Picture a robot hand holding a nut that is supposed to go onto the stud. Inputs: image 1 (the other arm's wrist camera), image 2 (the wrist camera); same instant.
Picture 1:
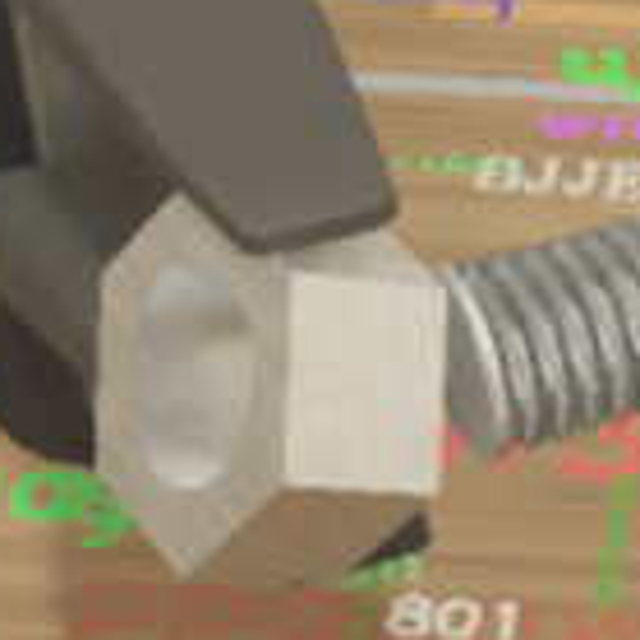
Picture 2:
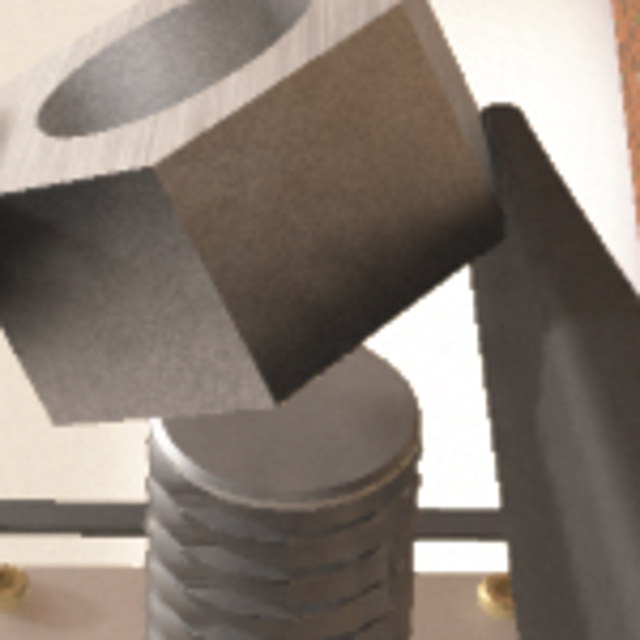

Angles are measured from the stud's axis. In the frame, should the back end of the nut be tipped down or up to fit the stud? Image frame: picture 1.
down
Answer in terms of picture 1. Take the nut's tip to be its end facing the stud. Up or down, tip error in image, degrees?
Down 16°
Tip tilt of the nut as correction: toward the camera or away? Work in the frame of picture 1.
As correction, the tip should be tilted 23° toward the camera.
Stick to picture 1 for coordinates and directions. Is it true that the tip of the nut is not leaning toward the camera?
Yes
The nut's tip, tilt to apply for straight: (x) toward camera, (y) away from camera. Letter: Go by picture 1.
x
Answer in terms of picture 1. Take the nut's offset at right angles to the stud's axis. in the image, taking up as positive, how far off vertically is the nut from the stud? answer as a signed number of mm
+1 mm
